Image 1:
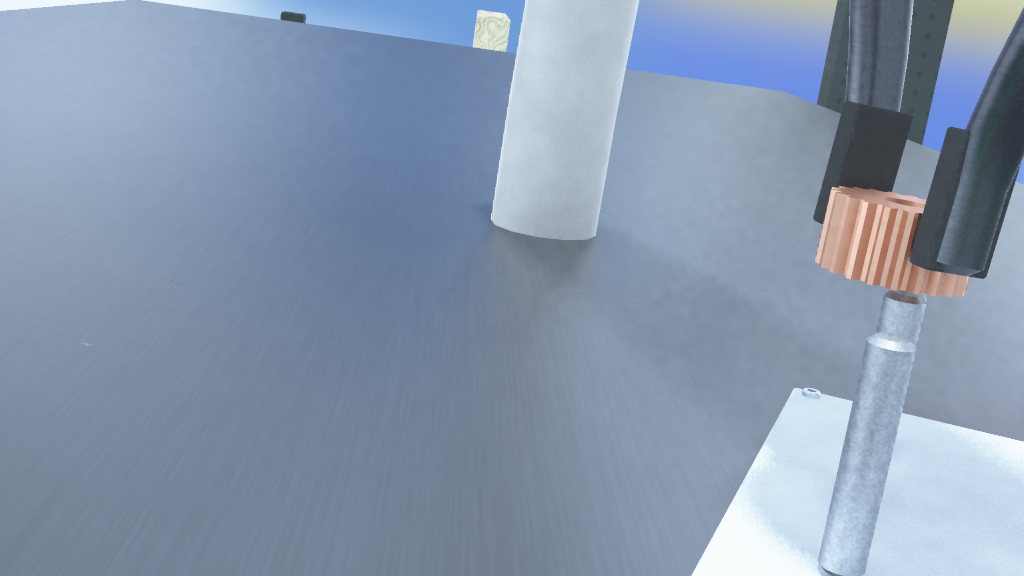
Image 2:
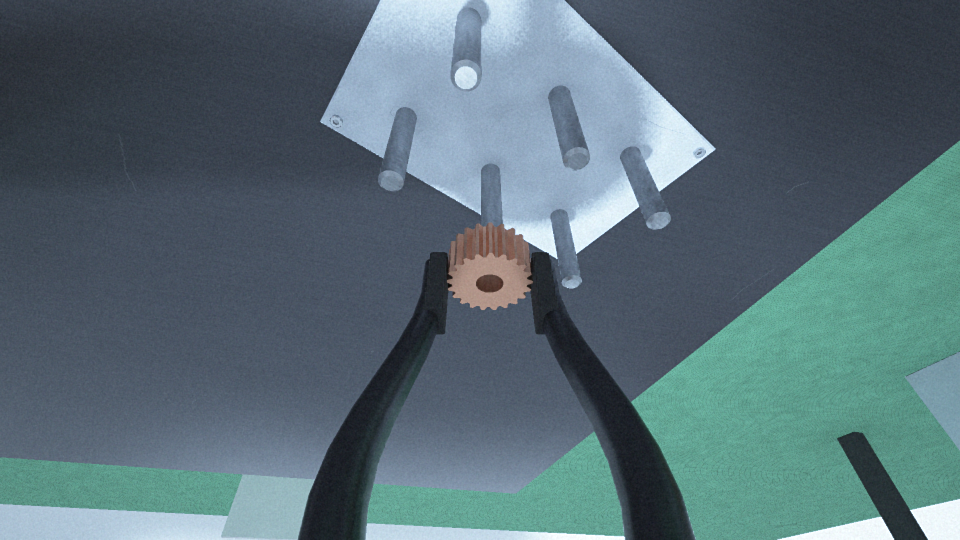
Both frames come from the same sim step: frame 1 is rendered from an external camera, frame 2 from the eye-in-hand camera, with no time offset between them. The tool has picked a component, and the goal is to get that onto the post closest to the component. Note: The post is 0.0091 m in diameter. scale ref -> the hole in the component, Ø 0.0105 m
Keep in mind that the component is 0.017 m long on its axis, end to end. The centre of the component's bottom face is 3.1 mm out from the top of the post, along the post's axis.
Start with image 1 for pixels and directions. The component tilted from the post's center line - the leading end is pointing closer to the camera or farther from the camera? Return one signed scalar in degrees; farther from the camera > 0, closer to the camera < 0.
-1
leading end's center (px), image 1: [889, 276]
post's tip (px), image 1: [906, 292]
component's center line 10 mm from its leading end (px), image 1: [899, 232]
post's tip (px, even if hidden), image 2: [492, 240]
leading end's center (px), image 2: [489, 253]
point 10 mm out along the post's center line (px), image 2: [493, 258]
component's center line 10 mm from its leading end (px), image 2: [489, 271]
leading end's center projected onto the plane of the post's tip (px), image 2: [488, 247]
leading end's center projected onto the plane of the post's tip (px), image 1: [886, 289]

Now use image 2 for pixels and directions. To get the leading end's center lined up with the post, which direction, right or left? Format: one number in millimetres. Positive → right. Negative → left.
2
